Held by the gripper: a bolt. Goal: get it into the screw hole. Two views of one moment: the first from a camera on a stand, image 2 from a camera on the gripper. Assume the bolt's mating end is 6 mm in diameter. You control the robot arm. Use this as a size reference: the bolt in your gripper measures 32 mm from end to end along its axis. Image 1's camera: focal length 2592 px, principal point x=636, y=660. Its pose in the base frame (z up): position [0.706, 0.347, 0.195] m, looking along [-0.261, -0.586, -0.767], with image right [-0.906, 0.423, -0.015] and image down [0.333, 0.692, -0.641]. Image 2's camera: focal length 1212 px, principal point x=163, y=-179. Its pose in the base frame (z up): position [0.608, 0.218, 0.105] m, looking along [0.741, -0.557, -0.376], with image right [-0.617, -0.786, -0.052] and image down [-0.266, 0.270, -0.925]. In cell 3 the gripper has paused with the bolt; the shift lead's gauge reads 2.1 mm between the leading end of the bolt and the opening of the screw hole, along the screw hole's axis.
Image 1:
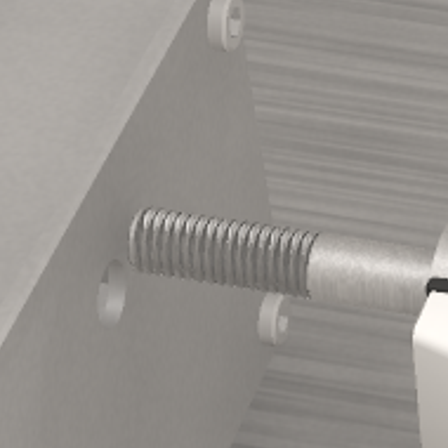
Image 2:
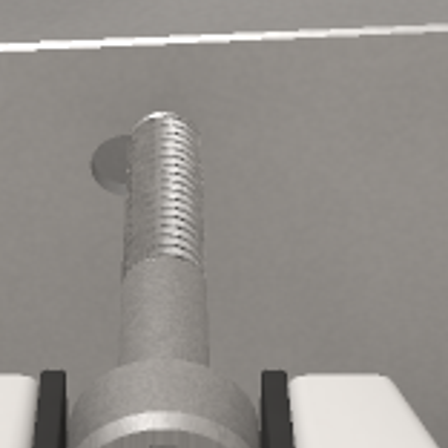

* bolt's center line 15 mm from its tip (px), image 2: x=164, y=274
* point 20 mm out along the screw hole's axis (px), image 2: x=120, y=352
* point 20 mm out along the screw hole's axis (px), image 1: x=328, y=327
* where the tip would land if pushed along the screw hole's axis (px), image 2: x=164, y=124
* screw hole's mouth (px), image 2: x=128, y=166
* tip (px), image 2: x=164, y=139
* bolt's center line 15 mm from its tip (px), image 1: x=302, y=264
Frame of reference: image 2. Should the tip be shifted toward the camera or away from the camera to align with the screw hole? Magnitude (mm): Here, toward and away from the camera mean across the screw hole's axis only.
4.3 mm away
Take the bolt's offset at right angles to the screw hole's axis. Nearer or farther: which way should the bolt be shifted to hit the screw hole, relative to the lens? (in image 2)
Farther
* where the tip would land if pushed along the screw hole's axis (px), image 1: x=117, y=235
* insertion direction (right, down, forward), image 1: [-0.97, -0.16, 0.16]
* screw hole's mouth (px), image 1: x=112, y=294
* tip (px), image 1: x=139, y=238
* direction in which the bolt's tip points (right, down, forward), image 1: [-0.97, -0.17, 0.15]
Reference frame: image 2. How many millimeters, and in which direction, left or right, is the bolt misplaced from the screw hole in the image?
2.9 mm, right
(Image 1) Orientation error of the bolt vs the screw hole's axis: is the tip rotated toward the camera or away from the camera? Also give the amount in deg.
0°
